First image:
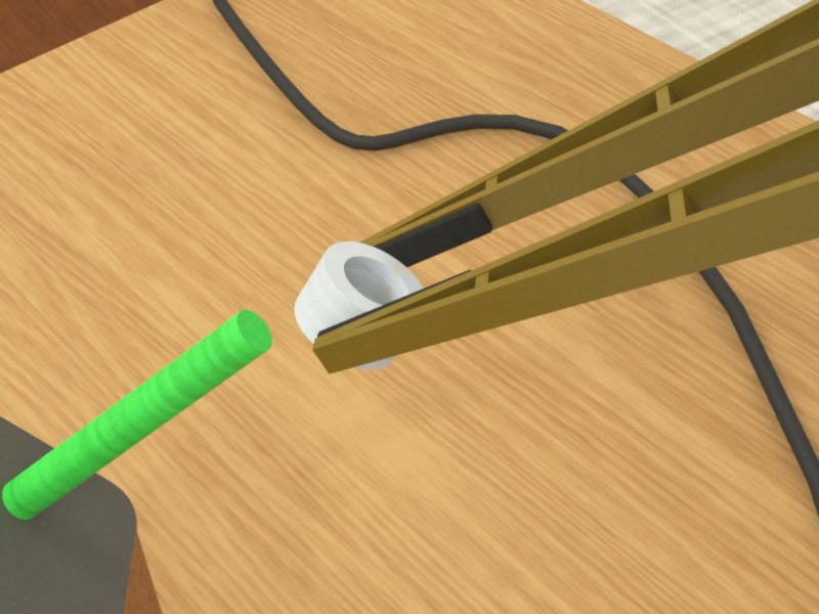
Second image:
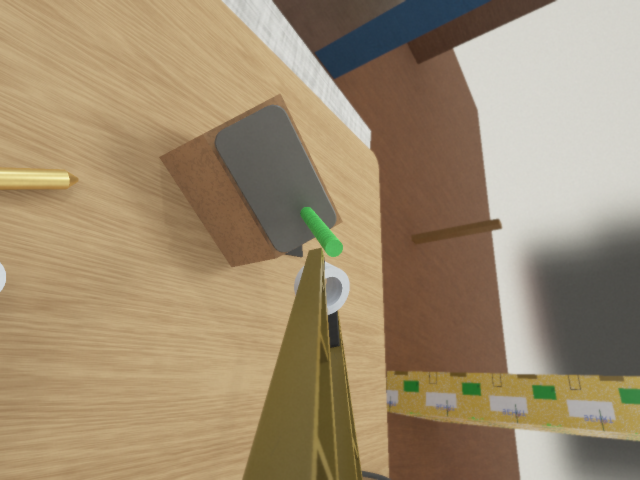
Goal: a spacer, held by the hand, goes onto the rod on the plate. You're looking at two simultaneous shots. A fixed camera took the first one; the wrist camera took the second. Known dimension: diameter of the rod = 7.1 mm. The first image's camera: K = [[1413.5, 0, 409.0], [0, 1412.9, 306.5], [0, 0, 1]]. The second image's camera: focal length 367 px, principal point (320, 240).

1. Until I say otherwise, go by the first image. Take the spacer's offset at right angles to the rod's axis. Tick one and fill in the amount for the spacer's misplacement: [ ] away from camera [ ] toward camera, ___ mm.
Away from camera, 11.8 mm
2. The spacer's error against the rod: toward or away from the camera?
Away
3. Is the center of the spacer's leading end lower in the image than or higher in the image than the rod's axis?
lower
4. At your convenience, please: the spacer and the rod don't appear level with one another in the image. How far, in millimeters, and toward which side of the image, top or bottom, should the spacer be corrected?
Toward the top, 7.9 mm
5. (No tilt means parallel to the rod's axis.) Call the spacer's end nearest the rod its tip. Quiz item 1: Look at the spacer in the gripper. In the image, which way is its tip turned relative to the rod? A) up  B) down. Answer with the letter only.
B
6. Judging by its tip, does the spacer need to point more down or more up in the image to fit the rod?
up
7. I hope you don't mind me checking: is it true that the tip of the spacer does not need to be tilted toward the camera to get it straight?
No
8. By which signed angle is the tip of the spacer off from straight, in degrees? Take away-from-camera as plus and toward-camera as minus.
+5°
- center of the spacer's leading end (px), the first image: (345, 329)
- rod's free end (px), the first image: (254, 330)
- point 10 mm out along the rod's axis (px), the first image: (301, 296)
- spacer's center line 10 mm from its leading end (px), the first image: (375, 283)
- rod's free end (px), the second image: (334, 248)
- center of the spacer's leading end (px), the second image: (314, 282)
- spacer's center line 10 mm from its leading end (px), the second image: (328, 291)
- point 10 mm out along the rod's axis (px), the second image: (341, 257)
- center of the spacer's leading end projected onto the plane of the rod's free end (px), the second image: (311, 276)
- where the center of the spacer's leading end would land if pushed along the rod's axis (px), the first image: (318, 348)
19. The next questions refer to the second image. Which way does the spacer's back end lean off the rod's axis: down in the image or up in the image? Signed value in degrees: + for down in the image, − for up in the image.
-3
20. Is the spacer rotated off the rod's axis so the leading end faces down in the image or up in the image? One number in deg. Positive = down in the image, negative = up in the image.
+3
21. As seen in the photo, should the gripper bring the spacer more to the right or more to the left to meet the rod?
It should bring it more to the right.
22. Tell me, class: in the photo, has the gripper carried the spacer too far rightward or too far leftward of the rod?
It has carried it too far leftward.
